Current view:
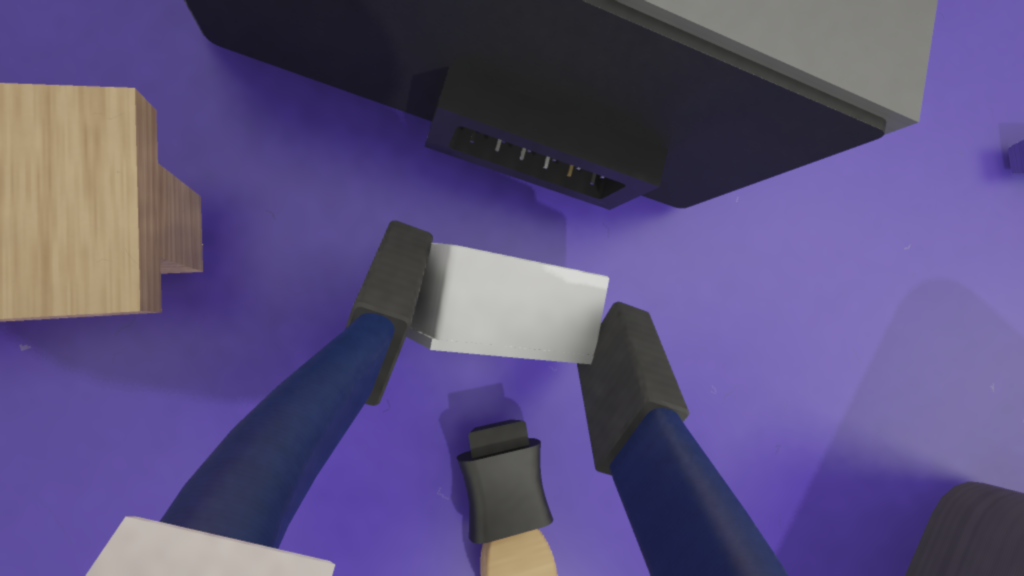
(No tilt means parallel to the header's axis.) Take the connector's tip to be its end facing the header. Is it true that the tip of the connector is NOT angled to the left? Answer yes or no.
no
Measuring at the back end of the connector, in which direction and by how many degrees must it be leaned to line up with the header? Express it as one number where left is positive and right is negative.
+4.3°
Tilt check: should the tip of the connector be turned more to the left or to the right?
right
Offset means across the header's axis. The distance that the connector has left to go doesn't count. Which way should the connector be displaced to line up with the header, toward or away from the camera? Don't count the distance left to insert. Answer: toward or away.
away
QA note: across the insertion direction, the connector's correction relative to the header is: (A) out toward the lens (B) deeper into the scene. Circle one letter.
B
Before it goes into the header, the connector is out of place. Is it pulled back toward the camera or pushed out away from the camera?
Pulled back
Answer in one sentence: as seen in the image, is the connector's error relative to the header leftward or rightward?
Its error is rightward.
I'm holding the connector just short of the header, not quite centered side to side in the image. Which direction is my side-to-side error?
Rightward.
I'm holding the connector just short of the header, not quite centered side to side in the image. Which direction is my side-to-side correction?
Leftward.
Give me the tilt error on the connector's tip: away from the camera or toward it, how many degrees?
Toward the camera, 8.6°
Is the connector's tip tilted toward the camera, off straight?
Yes.
